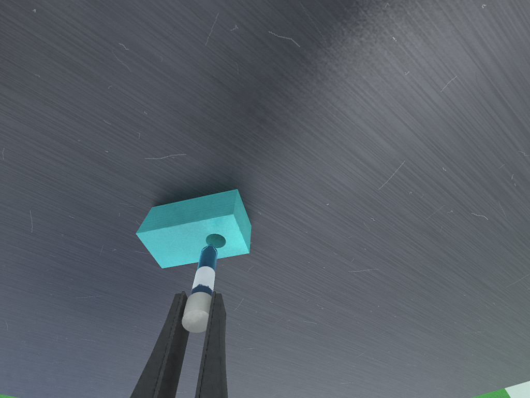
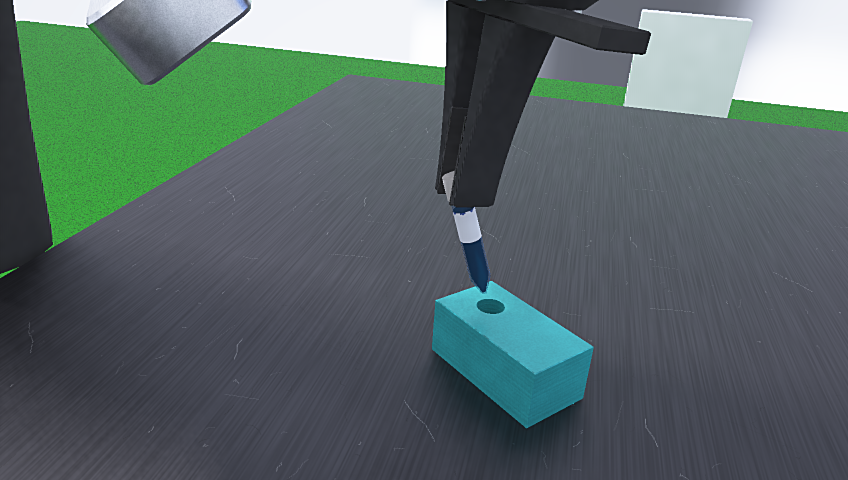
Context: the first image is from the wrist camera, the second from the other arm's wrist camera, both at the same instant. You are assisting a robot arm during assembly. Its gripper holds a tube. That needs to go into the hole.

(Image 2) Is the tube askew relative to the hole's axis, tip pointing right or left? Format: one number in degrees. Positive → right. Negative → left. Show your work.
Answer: Tip at (484, 292)
30 mm back along its center line: (468, 227)
If it were straight, that would be at (491, 225)
The difference has a component of 23.2 px left
At about 2.61 px/mm, that's 23.2 / 2.61 = 8.9 mm
Its rear end leans asin(8.9 / 30) = 17° that way, so its tip points right
Answer: 17
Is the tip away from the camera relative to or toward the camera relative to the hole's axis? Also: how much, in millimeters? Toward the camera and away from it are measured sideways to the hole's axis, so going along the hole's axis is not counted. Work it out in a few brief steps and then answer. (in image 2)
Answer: Image 2: tip at (484, 292), hole at (490, 306)
Image 1: tip at (210, 245), hole at (215, 241)
Let g be the gap along the axis, d the offset away from image 2's camera, and s the offset to the right in image 2
s ≈ -3.2 mm
In image 2 it looks 5.0 mm out along the axis: 0.85 g + 0.52 d = 5.0
In image 1 it looks -2.1 mm across the axis (right is positive): 0.97 d - 0.26 s = -2.1
Solving: g = 7.7 mm, d = -3.0 mm
Answer: 3.0 mm toward
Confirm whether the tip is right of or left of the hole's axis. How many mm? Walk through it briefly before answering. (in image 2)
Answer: Tip at (484, 292), hole at (490, 306)
Gap along the axis ≈ 7.8 mm
Pushed straight in, it lands at (482, 309)
Its miss has a component of 7.9 px left
Scale that way ≈ 2.44 px/mm
Offset = 7.9 / 2.44 = 3.2 mm
Answer: 3.2 mm left
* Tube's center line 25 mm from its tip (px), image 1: (205, 273)
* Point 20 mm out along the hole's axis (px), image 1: (209, 268)
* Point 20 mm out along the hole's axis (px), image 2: (495, 263)
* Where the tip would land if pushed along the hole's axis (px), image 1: (213, 235)
